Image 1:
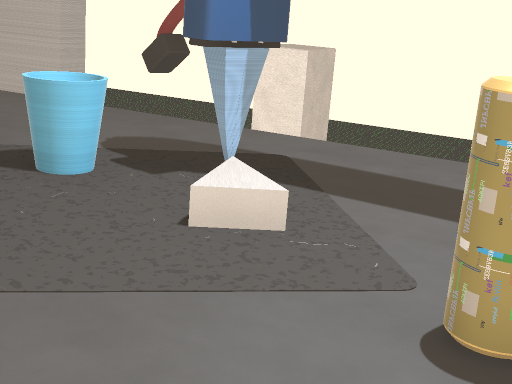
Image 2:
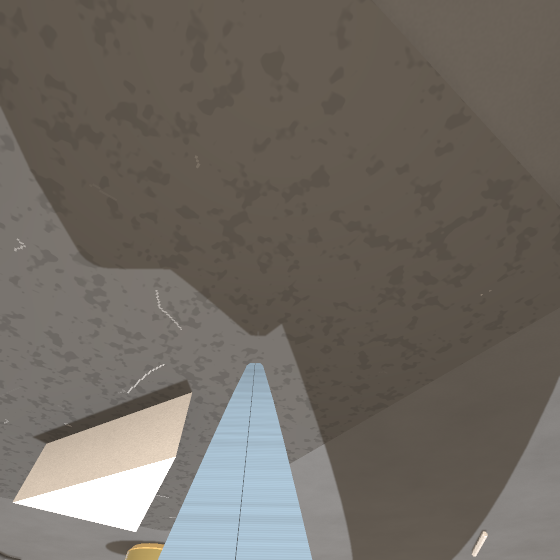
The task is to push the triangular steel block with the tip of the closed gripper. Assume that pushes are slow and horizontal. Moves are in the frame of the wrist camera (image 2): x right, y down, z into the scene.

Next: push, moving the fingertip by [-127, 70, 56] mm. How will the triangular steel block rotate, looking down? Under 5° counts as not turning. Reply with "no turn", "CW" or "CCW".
no turn

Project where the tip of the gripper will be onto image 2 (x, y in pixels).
[37, 463]
